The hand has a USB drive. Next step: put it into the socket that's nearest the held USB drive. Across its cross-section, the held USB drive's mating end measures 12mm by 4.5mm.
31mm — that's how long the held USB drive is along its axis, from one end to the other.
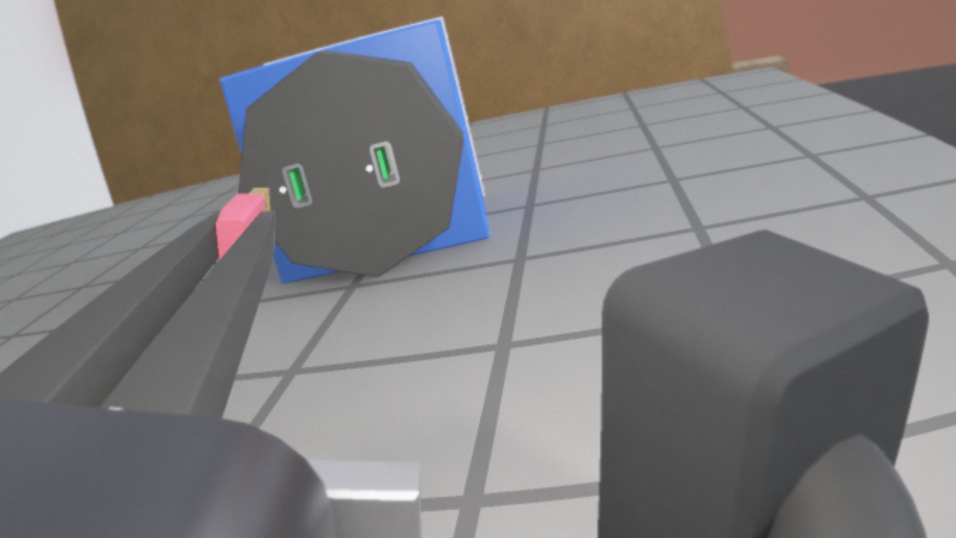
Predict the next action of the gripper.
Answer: Turn the USB drive 14 degrees counterclockwise, as seen from its back end. Shift the USB drive 1.0 mm right and 3.4 mm down in the image. Then slide it straight in.
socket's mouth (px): [297, 186]
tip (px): [262, 208]
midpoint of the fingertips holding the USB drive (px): [247, 224]
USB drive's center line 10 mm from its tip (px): [253, 219]
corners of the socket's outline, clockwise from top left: [285, 170], [298, 166], [309, 201], [295, 204]
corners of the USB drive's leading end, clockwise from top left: [253, 187], [268, 187], [271, 228], [256, 228]
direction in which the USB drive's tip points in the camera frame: [0.00, -0.31, 0.95]
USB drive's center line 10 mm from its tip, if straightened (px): [253, 218]
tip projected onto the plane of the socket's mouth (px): [293, 176]
